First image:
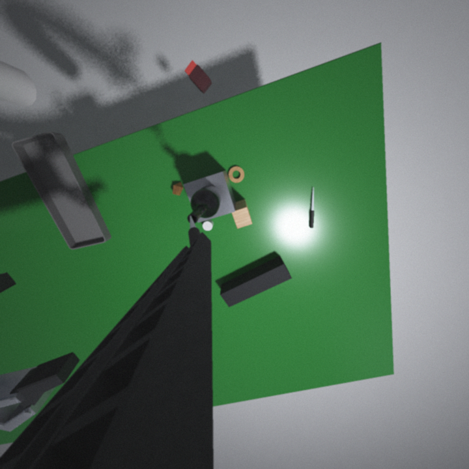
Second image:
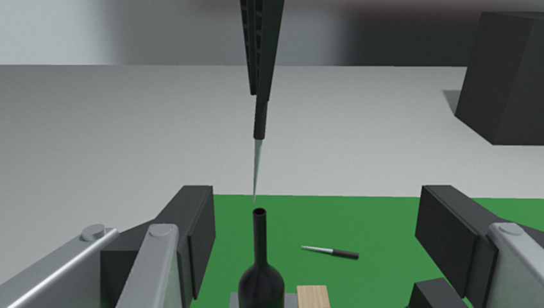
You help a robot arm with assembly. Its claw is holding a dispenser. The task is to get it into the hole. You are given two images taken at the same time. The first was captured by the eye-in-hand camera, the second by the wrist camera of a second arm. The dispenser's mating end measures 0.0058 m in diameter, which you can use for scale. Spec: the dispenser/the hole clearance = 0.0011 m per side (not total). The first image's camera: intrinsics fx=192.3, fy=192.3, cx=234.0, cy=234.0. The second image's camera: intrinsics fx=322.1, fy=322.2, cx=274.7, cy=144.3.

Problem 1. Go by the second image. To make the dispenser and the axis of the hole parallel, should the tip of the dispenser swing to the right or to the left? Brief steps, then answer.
Tip at (253, 203)
50 mm back along its center line: (258, 137)
If it were straight, that would be at (251, 142)
The difference has a component of 7.8 px to the right
At about 1.44 px/mm, that's 7.8 / 1.44 = 5.4 mm
Its back end leans asin(5.4 / 50) = 6° that way, so its tip points to the left
=> right
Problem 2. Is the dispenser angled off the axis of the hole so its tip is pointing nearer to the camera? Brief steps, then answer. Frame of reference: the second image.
If it were straight, the dispenser would be seen about 53° from end-on
It's seen about 68° from end-on
Its back end leans 68 - 53 = 15° further from the camera, so its tip points nearer to the camera
=> yes
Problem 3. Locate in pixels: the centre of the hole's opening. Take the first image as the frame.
(192, 218)
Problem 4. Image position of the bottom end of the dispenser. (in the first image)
(190, 216)
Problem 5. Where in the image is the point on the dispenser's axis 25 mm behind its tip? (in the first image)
(192, 223)
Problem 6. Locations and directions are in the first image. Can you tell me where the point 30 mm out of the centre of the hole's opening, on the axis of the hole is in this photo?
(184, 228)
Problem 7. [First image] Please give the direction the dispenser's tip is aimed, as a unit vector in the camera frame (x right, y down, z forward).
[-0.26, -0.33, 0.91]
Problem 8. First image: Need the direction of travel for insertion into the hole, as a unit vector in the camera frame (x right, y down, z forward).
[0.01, -0.34, 0.94]
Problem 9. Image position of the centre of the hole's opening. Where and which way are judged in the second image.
(259, 211)
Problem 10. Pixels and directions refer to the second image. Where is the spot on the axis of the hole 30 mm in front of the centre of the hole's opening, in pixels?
(258, 177)
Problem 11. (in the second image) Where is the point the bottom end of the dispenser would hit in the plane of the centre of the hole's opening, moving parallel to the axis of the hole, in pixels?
(253, 210)
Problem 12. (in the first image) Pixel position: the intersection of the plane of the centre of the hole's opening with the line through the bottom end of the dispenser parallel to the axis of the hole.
(191, 214)
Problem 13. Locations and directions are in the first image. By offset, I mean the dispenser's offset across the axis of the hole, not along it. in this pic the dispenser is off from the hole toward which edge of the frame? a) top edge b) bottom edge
a
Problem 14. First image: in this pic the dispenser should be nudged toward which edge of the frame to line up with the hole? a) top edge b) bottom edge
b
